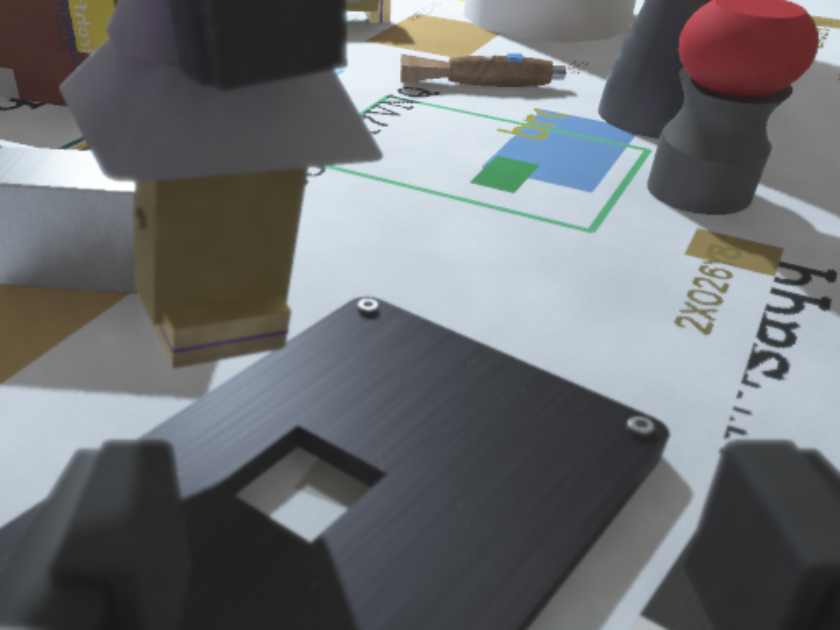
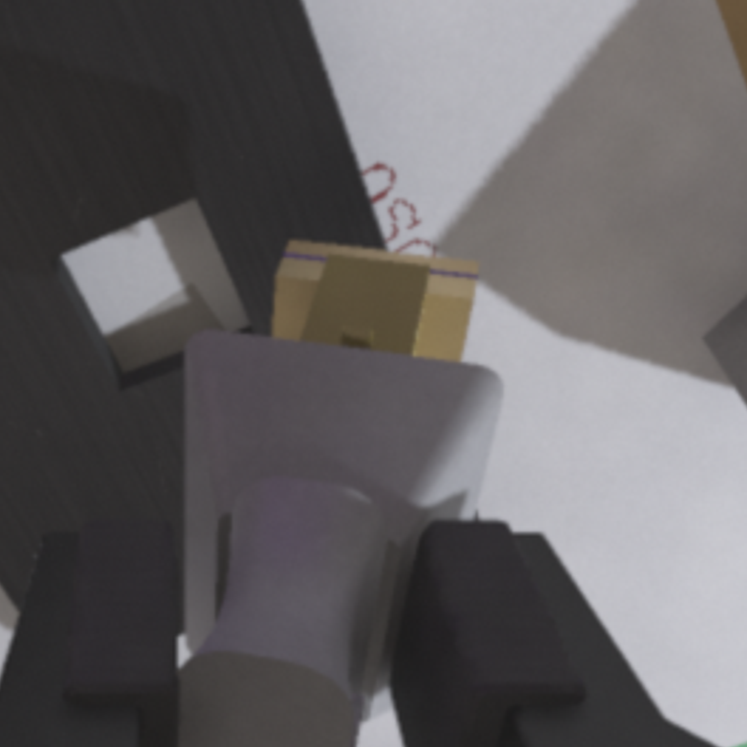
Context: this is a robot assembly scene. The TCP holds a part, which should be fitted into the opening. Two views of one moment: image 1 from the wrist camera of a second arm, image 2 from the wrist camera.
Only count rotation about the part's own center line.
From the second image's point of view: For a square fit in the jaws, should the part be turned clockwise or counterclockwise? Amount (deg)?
Clockwise, 1.1 degrees

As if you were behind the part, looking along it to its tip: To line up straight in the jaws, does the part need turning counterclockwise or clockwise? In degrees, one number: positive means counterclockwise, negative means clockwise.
-1.1

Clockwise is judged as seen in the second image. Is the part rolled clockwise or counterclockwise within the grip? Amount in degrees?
Counterclockwise, 1.1 degrees

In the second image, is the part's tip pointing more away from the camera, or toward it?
Away
